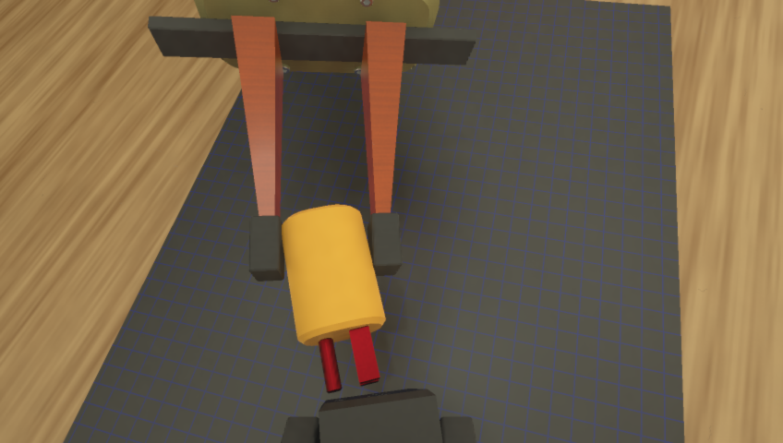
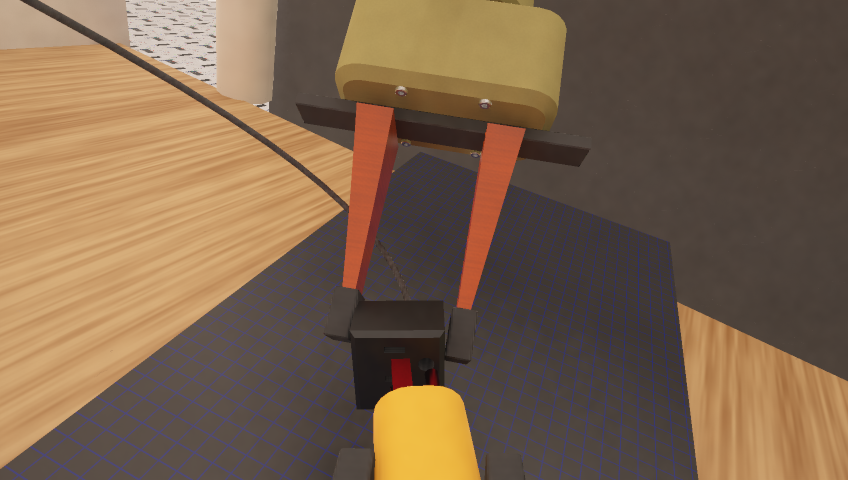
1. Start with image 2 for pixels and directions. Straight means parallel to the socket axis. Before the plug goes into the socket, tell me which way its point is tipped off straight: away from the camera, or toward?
Toward
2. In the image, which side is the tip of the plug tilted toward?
Left
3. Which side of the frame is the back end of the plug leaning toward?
Right
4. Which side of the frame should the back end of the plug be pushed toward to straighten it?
Left
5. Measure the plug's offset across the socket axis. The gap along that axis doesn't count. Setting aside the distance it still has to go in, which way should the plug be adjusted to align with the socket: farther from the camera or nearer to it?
Nearer
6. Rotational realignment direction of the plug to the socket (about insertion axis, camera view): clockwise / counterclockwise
counterclockwise
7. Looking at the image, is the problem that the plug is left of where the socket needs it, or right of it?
It's right of it.
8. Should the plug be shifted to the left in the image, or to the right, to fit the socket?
It should be shifted to the left.
